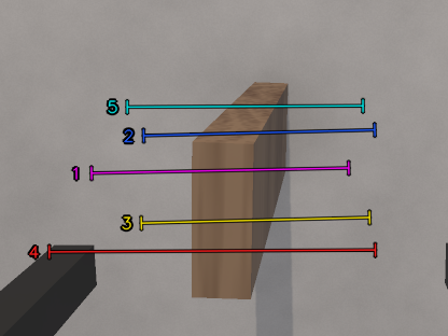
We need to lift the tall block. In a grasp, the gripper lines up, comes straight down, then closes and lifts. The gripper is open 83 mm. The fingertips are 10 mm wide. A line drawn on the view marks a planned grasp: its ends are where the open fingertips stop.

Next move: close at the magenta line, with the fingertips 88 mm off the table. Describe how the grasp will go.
It's held firmly, and lifts cleanly.
